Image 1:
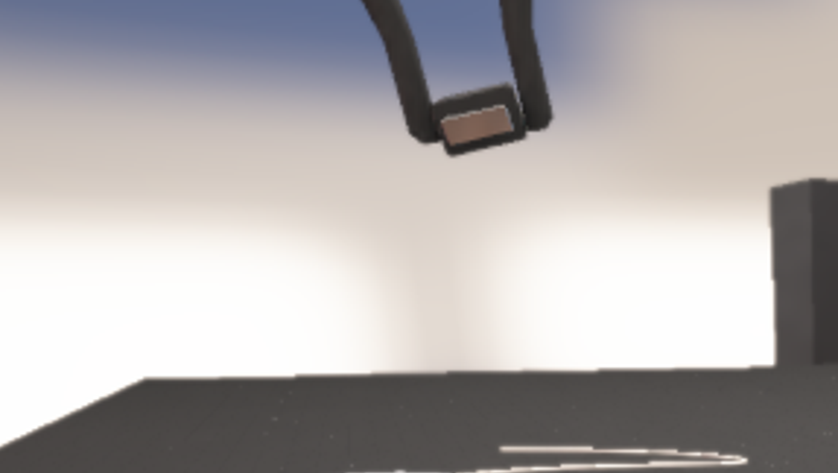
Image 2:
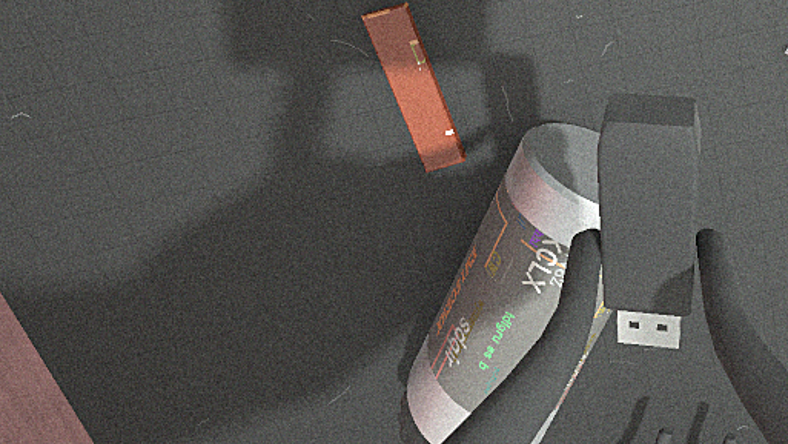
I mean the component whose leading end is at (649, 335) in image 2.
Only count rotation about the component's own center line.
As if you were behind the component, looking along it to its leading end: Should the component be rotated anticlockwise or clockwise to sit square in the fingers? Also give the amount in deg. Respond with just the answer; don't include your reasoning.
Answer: Anticlockwise, 6 degrees
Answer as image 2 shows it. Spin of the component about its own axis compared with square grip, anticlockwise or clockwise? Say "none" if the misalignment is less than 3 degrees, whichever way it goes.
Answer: Clockwise
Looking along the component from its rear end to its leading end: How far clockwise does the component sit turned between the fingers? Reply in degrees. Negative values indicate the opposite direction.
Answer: 6
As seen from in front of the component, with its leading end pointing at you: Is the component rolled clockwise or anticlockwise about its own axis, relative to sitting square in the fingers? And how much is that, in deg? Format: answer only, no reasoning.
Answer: Anticlockwise, 6 degrees
